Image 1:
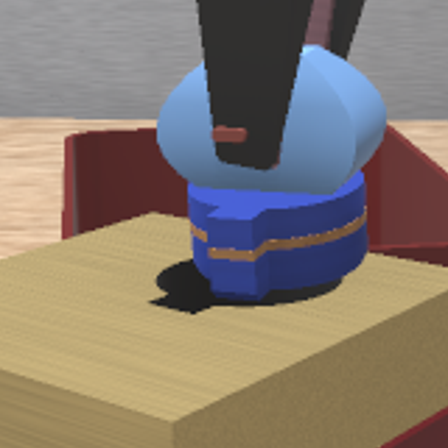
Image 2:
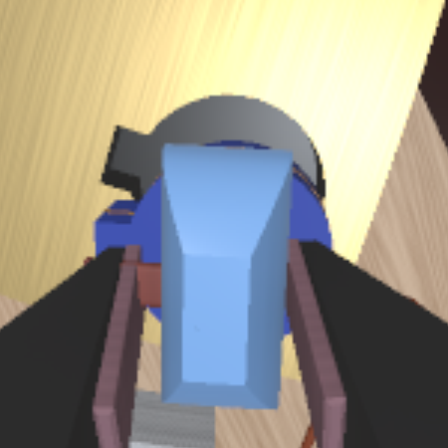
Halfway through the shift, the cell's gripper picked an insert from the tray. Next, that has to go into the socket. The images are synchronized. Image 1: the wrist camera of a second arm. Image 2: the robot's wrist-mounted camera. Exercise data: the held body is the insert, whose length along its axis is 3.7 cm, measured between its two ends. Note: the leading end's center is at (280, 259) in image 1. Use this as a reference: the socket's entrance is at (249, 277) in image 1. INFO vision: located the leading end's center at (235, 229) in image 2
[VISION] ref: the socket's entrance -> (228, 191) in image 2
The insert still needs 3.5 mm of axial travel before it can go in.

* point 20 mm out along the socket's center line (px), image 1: (246, 166)
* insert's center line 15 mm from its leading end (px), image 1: (274, 177)
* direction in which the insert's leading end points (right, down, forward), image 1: [0.08, 0.96, 0.27]
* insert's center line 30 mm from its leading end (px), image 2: (220, 298)
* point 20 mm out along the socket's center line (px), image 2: (229, 228)
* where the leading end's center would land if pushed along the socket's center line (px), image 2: (234, 222)
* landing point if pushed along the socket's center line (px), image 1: (281, 278)
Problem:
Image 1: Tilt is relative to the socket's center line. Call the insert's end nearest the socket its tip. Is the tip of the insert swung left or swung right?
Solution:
It's swung right.
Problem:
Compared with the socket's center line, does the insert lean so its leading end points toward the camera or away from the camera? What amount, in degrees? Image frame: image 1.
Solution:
away, 4 degrees
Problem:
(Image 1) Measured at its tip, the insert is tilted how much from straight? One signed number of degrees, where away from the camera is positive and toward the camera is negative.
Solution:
+4°
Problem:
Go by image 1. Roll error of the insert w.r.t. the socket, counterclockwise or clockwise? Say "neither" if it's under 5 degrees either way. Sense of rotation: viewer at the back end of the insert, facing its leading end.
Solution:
counterclockwise
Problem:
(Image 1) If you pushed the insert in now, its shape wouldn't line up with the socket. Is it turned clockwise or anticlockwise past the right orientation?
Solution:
It's turned anticlockwise past it.
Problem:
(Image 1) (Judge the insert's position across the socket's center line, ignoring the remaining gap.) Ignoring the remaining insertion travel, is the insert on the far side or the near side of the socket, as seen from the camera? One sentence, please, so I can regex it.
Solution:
It is on the near side.
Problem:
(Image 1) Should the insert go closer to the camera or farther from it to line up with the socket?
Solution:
Farther
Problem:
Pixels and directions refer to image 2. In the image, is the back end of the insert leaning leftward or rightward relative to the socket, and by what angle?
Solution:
Leftward, 4°
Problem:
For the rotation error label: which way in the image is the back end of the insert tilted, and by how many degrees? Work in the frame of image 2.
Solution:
Left, 4°
